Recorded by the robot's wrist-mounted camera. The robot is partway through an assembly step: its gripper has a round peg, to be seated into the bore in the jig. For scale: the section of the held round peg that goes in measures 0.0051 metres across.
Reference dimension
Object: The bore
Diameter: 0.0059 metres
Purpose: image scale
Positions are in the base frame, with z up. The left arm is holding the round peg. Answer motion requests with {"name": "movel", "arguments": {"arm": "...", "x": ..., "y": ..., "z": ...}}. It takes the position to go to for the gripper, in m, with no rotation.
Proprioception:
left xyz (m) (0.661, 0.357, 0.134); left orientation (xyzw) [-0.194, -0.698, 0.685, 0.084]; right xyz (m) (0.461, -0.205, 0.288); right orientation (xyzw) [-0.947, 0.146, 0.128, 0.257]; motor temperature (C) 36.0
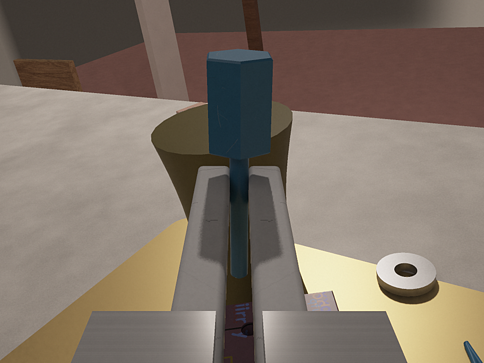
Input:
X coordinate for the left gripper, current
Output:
0.661
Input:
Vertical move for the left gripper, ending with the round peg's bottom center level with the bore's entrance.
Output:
{"name": "movel", "arguments": {"arm": "left", "x": 0.661, "y": 0.357, "z": 0.112}}
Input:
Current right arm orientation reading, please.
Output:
[-0.947, 0.146, 0.128, 0.257]
